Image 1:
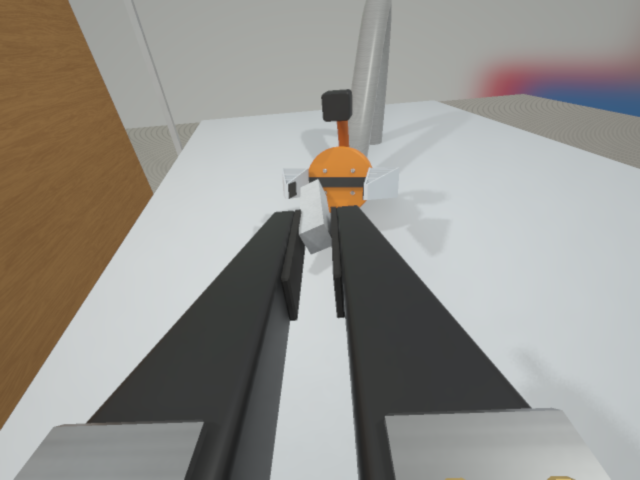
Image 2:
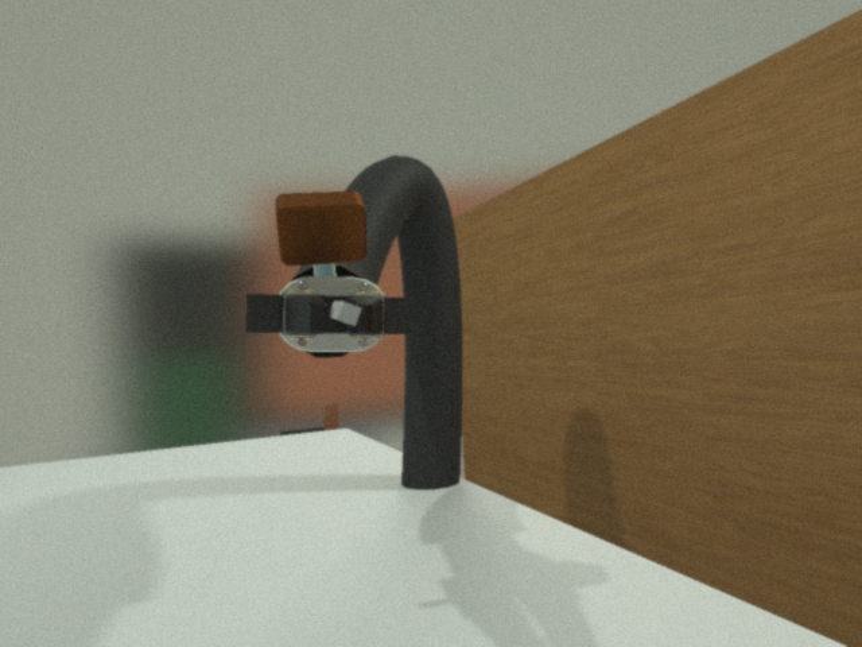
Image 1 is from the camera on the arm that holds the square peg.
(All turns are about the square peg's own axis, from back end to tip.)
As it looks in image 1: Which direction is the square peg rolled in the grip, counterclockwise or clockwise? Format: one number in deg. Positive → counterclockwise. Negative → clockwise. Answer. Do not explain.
+19.4
